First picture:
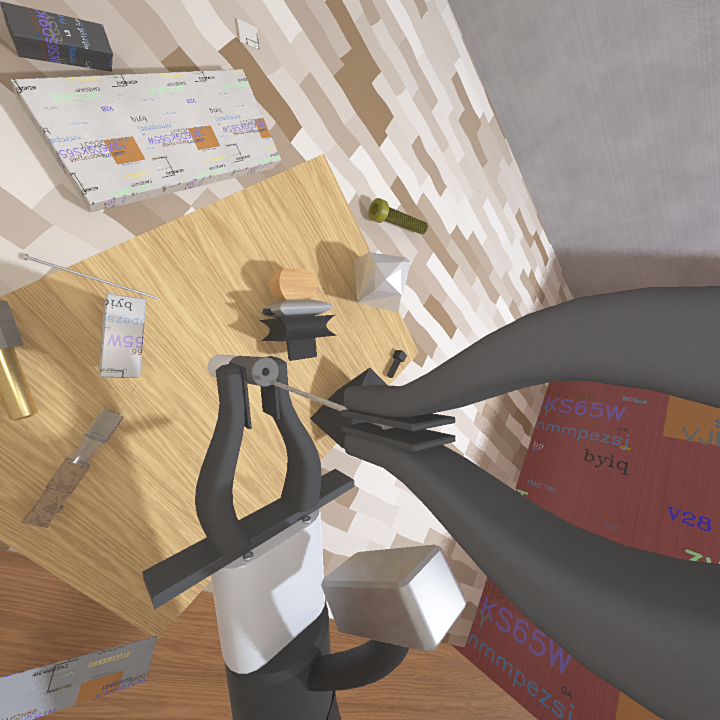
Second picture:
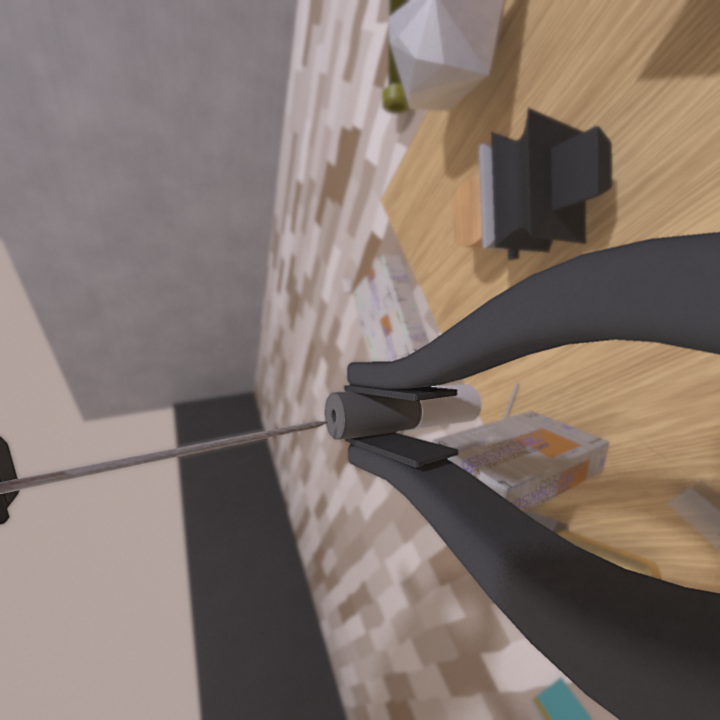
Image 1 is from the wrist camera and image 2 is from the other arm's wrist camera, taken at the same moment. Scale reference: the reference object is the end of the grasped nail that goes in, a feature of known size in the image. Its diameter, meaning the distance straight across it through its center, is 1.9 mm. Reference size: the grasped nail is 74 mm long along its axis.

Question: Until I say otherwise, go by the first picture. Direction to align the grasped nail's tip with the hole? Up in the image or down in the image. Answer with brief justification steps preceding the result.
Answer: Tip at (269, 380), hole at (266, 371)
Gap along the axis ≈ 3.2 mm
Pushed straight in, it lands at (265, 380)
Its miss has a component of 8.4 px down in the image
Scale that way ≈ 2.21 px/mm
Offset = 8.4 / 2.21 = 3.8 mm
So: up
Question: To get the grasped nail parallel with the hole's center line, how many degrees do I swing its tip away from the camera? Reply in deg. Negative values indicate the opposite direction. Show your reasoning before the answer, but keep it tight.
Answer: If it were straight, the grasped nail would be seen about 30° from end-on
It's seen about 28° from end-on
Its tail end leans 30 - 28 = 2° toward the camera, so its tip points away from the camera
So: -2
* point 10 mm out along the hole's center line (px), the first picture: (277, 373)
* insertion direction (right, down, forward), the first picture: [-0.70, -0.02, 0.71]
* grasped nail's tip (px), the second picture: (327, 422)
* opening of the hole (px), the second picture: (332, 415)
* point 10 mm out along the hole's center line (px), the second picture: (298, 419)
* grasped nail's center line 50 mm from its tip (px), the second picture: (84, 471)
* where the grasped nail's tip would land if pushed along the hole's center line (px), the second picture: (338, 420)
